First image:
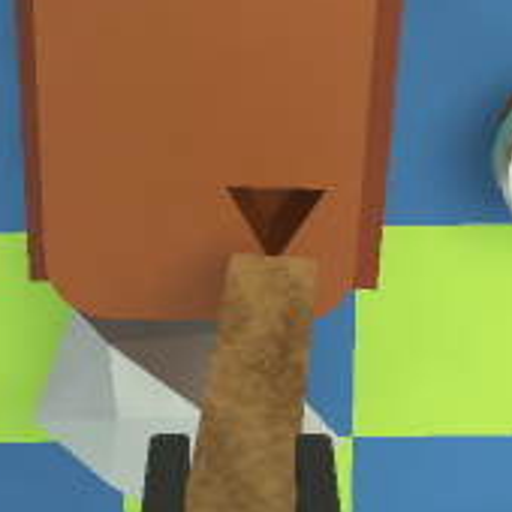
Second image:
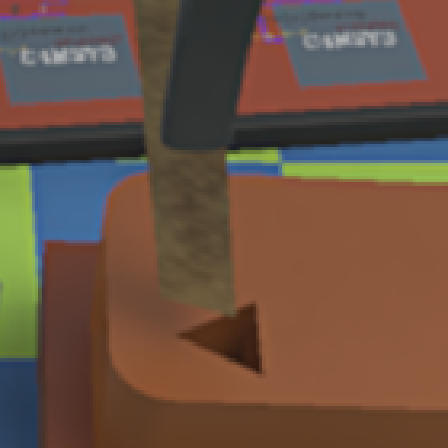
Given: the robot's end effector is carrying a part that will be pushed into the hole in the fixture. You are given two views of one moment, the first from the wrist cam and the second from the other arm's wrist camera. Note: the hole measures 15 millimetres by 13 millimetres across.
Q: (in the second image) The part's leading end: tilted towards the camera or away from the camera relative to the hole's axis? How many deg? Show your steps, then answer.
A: If it were straight, the part would be seen about 43° from end-on
It's seen about 47° from end-on
Its tail end leans 47 - 43 = 4° away from the camera, so its leading end points towards the camera
=> towards, 4 degrees
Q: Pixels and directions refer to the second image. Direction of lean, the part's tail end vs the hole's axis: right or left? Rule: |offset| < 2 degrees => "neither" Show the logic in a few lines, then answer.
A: Leading end at [207, 295]
20 mm back along its center line: [200, 189]
If it were straight, that would be at [227, 199]
The difference has a component of 28.5 px left
At about 7.2 px/mm, that's 28.5 / 7.2 = 4.0 mm
Its tail end leans asin(4.0 / 20) = 12° that way, so its leading end points right
=> left
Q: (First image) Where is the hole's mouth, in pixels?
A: [275, 214]
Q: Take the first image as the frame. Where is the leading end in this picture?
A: [274, 272]
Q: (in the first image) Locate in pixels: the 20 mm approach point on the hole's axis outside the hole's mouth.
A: [279, 278]
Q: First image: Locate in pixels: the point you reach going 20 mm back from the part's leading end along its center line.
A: [261, 368]
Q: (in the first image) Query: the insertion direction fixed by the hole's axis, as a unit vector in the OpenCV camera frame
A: [0.00, -0.40, 0.92]
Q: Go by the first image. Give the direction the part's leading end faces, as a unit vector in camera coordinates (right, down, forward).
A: [0.11, -0.55, 0.83]
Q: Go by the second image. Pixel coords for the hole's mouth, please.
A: [231, 337]
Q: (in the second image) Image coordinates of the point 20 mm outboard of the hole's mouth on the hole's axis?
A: [252, 246]
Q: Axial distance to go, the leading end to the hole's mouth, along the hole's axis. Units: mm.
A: 9.1 mm
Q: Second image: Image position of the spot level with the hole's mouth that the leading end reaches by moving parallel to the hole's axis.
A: [199, 335]
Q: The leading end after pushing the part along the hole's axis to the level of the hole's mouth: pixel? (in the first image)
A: [273, 243]
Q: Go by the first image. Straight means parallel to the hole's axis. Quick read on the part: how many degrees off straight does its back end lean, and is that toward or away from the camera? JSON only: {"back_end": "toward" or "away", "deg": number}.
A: {"back_end": "away", "deg": 10}
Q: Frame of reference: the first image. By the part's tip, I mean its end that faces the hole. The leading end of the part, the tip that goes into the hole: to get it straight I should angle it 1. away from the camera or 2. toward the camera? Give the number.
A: 1
